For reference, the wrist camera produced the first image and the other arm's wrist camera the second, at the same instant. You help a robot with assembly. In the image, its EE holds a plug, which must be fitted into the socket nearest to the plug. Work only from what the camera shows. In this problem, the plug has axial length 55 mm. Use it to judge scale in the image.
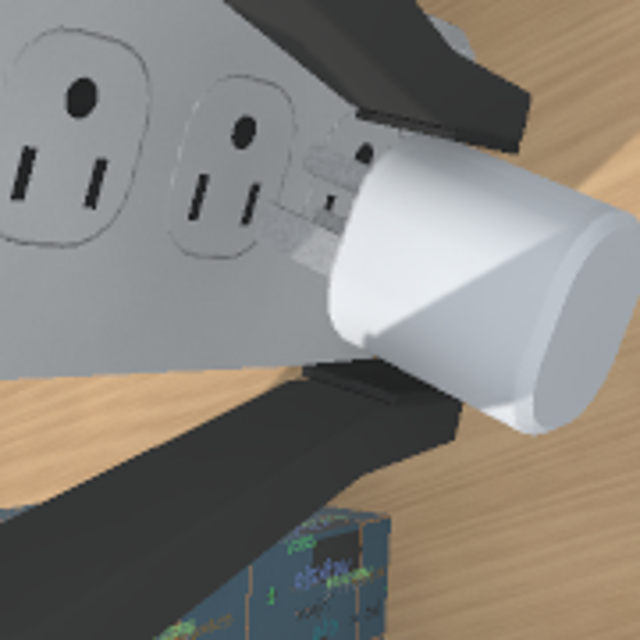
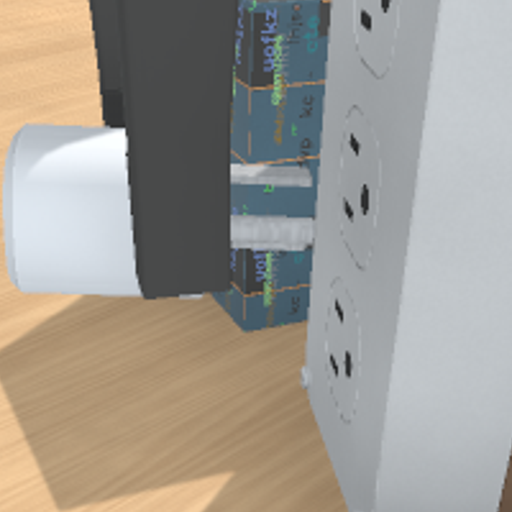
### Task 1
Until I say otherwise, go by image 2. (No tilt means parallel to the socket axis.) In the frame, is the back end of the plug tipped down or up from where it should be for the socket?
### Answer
up

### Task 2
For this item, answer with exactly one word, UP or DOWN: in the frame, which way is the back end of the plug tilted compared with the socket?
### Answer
UP

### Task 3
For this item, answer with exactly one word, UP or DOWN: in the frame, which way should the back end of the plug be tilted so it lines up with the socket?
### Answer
DOWN

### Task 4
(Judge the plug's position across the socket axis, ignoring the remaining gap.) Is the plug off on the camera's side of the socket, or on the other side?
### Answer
the other side

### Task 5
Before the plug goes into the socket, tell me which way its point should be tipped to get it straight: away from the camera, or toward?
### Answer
Away

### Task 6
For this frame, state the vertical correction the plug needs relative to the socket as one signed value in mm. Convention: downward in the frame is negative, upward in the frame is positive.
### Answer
+5 mm

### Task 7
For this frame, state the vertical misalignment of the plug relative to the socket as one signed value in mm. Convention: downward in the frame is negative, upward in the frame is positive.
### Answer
-5 mm

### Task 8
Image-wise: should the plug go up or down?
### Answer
Up
